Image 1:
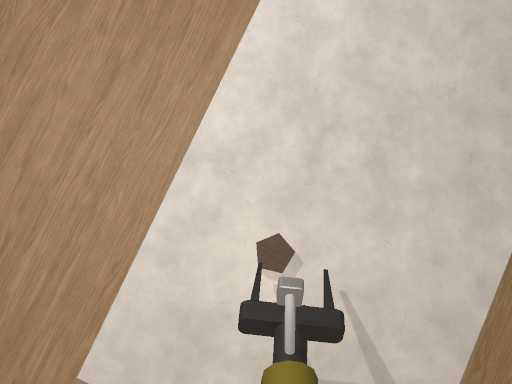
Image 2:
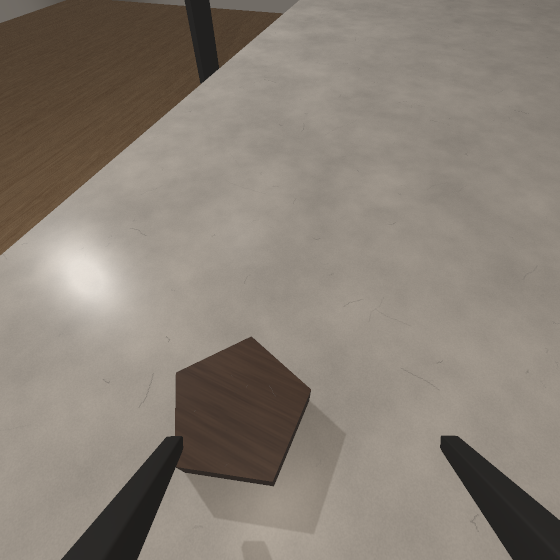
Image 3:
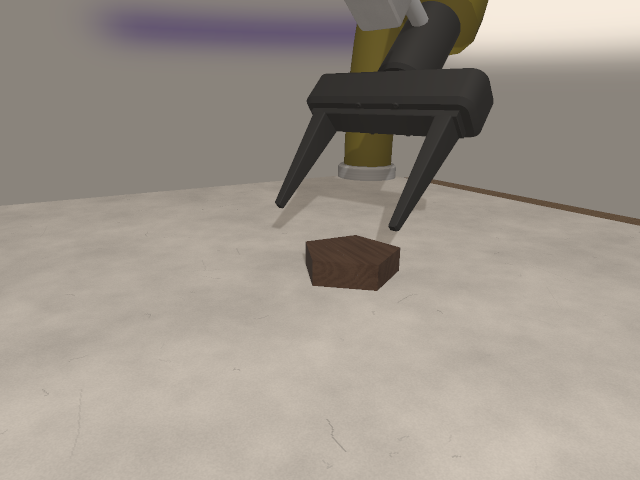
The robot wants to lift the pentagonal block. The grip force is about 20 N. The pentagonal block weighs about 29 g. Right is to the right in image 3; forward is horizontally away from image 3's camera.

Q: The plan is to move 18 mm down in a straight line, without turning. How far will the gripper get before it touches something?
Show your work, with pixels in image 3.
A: Path of the gripper's tip: (330, 216) to (330, 240)
Height above the table: 31 mm to 12 mm
After 13 mm, a finger hits the pentagonal block at (390, 247).
Answer: About 13 mm
